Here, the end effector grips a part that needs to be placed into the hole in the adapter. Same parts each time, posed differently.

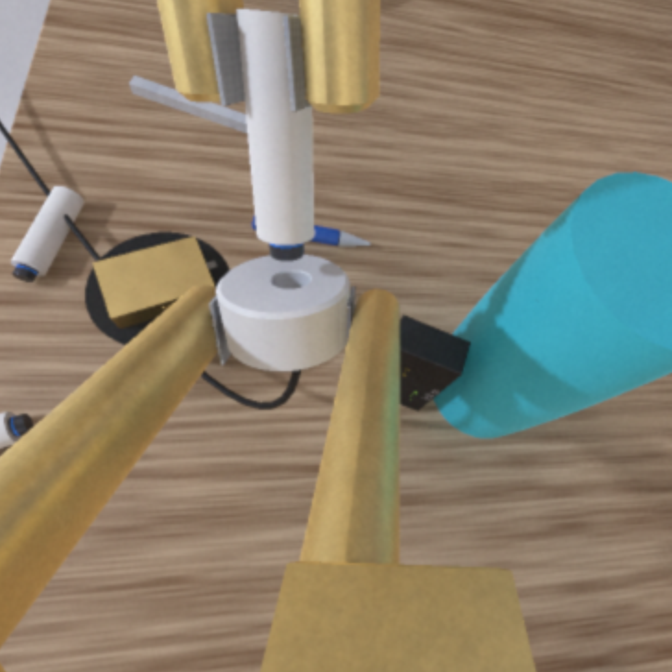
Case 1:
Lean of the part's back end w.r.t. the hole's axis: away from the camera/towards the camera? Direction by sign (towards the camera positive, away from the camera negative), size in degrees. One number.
-1

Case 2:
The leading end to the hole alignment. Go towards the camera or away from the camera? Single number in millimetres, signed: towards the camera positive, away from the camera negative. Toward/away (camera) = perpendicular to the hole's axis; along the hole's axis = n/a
0.3
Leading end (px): [287, 254]

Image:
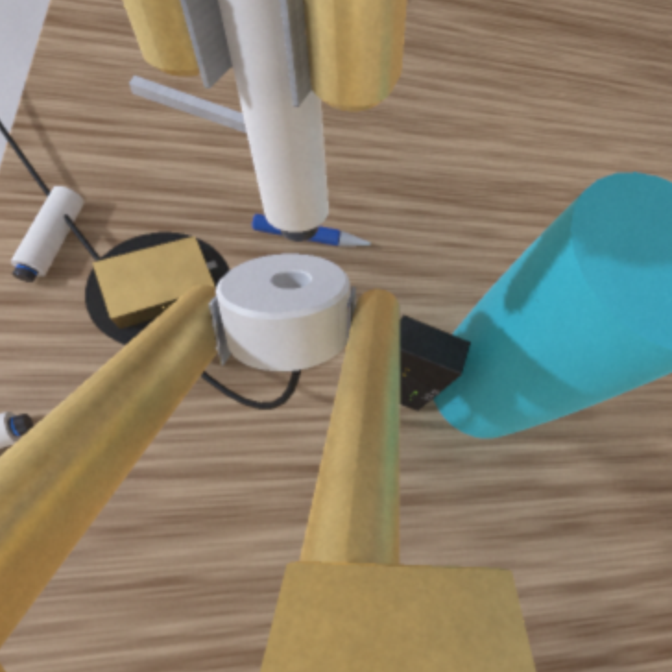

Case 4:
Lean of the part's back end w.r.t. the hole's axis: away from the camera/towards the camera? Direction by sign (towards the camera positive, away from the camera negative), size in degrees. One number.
20

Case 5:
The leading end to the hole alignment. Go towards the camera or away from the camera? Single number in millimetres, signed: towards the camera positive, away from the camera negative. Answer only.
-7.5
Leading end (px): [299, 229]

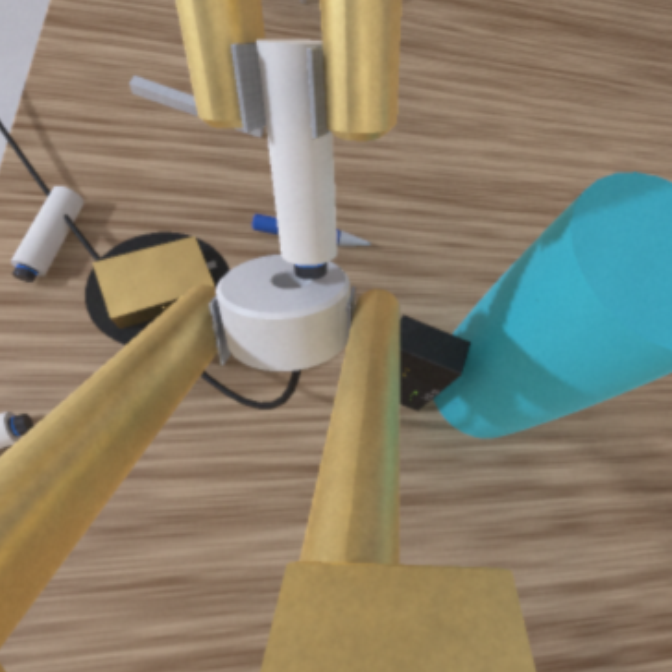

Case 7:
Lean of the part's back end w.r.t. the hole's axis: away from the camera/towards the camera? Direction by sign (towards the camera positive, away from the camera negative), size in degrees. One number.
0

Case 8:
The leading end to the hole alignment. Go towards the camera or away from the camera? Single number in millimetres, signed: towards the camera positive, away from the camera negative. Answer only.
-1.6
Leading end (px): [311, 272]

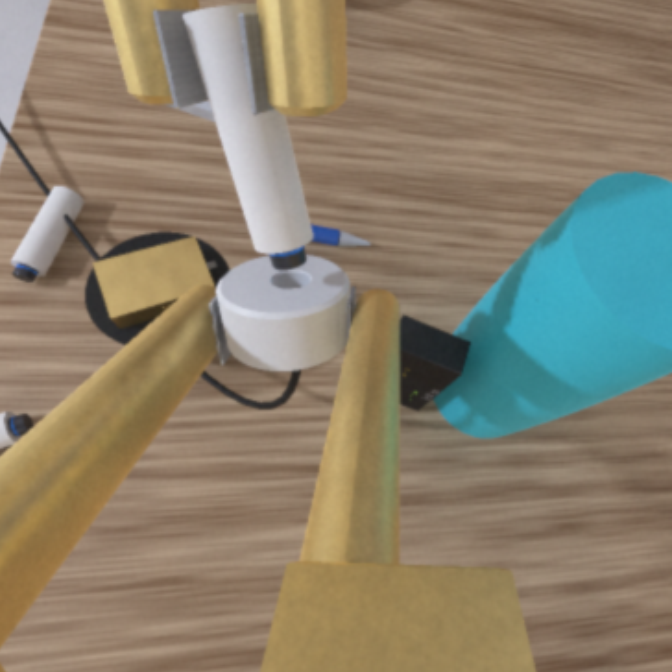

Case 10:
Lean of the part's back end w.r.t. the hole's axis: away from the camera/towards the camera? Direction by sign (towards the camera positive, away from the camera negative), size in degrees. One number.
-4

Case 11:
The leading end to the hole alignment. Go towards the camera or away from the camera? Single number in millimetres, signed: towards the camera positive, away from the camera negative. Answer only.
-6.1
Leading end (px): [289, 262]
